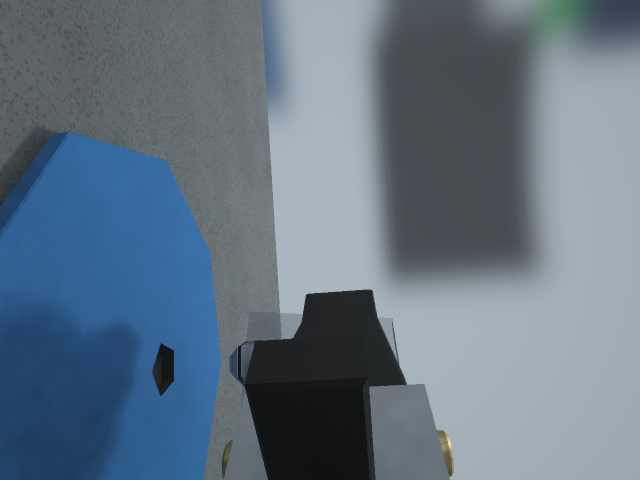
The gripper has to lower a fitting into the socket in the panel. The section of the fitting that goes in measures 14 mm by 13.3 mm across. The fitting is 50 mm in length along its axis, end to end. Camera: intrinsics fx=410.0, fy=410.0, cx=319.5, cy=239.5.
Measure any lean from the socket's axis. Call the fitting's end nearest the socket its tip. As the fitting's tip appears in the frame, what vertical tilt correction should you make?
Tip tilted up

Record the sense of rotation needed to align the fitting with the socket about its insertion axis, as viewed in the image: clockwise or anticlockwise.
clockwise

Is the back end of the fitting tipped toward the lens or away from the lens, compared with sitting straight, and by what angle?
Toward the lens, 2°

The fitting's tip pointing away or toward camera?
away

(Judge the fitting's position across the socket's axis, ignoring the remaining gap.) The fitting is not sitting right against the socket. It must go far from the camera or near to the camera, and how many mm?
Far from the camera, by 6 mm.

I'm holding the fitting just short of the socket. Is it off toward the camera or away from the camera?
It's off toward the camera.
